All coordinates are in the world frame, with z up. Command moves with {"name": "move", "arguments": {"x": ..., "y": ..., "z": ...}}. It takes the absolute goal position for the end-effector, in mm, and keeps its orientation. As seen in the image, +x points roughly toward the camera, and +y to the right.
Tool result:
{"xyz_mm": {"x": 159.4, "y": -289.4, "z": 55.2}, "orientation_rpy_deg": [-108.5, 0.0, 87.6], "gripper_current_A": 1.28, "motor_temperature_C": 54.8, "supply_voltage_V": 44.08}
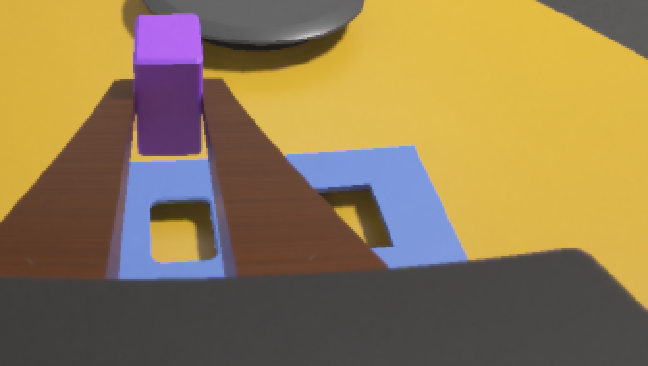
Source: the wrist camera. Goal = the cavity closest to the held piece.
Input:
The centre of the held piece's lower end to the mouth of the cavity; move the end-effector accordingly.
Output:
{"name": "move", "arguments": {"x": 156.6, "y": -286.1, "z": 18.0}}
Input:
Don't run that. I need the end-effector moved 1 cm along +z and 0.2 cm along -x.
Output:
{"name": "move", "arguments": {"x": 157.4, "y": -289.4, "z": 65.2}}
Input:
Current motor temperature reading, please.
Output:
54.8 C
